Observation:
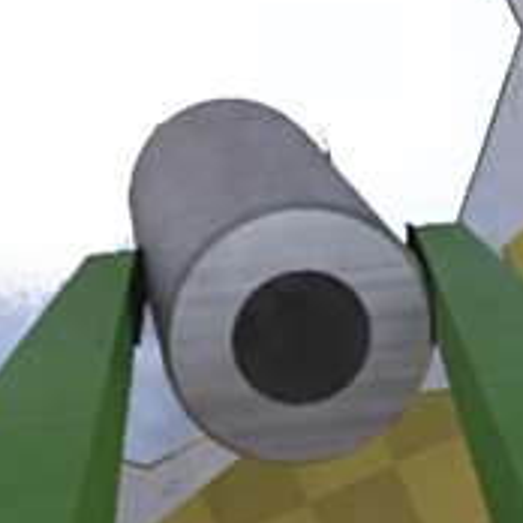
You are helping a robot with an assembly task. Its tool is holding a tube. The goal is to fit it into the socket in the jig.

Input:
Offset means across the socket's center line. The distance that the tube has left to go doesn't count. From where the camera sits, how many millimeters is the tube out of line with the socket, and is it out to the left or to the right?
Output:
1 mm, to the left
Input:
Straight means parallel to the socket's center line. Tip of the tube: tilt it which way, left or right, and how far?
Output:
7° to the right
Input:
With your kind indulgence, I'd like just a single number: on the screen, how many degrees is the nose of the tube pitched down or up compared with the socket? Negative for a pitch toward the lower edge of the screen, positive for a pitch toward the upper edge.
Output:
+7°
